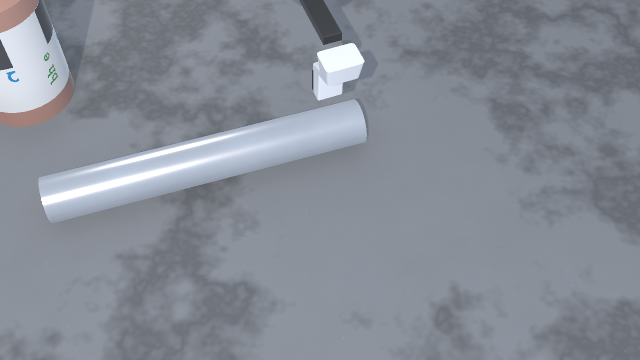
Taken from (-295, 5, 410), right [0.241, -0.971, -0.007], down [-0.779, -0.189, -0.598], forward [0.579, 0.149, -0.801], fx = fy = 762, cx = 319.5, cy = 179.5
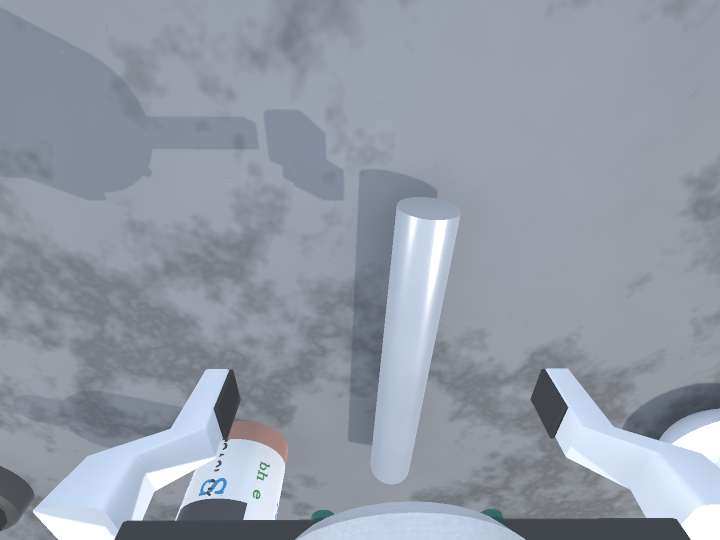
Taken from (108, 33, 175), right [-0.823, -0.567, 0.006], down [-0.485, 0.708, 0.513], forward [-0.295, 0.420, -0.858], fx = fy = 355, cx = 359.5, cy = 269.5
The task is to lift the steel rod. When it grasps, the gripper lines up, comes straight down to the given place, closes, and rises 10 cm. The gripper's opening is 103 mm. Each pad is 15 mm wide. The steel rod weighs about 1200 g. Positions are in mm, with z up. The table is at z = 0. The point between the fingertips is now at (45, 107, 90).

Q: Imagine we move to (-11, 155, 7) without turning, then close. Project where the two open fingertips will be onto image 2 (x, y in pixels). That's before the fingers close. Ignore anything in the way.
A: (323, 359) and (481, 358)

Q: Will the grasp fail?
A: No.
